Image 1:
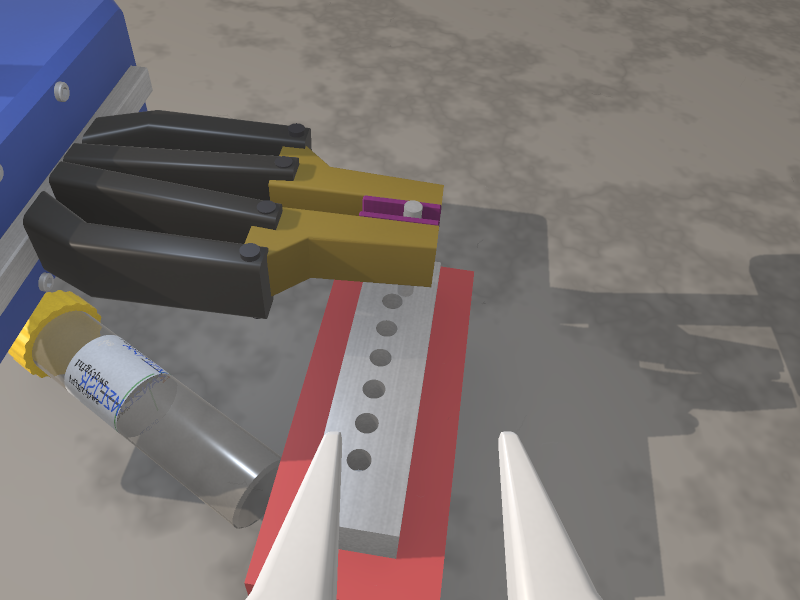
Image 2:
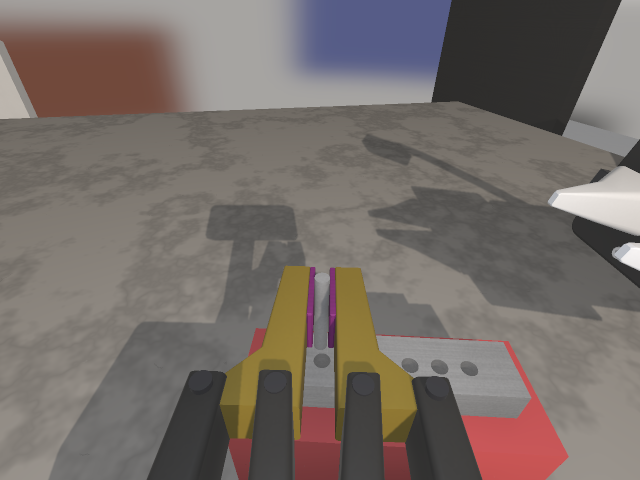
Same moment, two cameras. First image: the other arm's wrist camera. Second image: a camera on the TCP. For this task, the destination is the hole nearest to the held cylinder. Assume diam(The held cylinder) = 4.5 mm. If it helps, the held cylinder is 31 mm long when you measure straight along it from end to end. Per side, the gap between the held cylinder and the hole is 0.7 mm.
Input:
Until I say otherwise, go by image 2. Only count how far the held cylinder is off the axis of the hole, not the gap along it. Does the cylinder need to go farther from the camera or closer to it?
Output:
Closer to the camera, by 3.3 mm.
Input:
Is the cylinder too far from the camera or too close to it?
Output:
Too far from the camera, by 3.3 mm.
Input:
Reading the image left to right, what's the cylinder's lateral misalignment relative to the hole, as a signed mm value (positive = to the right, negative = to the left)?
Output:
-0.7 mm
